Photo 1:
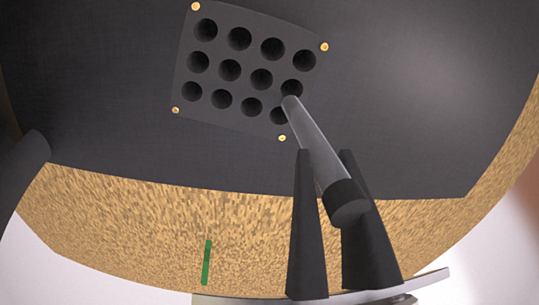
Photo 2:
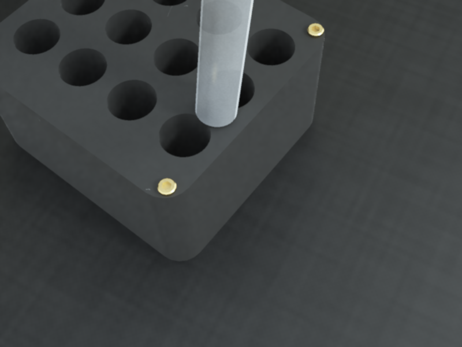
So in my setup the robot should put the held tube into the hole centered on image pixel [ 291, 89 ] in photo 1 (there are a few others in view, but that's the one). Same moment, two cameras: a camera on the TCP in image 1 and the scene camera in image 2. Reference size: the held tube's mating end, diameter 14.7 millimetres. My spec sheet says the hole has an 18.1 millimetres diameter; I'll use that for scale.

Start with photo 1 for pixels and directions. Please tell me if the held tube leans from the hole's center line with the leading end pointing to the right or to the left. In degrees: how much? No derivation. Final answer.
6.3° left
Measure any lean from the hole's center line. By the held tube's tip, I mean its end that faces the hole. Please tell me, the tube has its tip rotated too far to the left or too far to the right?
Too far to the left.
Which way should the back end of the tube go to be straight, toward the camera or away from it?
Away from the camera, by 2.2°.
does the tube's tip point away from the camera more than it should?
yes
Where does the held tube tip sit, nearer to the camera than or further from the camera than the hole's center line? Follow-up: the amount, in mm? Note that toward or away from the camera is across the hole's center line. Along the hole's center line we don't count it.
10.6 mm further
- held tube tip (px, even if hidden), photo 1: [290, 103]
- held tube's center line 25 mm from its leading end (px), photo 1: [297, 116]
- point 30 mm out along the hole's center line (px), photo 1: [298, 106]
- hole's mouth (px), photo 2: [229, 89]
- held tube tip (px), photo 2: [216, 111]
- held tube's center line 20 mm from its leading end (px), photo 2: [219, 73]
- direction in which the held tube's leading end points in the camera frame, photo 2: [-0.08, 0.54, 0.84]
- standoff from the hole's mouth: 0.9 mm
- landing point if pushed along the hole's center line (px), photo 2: [216, 113]
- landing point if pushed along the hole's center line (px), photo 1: [289, 102]
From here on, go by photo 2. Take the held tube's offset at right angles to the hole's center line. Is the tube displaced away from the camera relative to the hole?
No
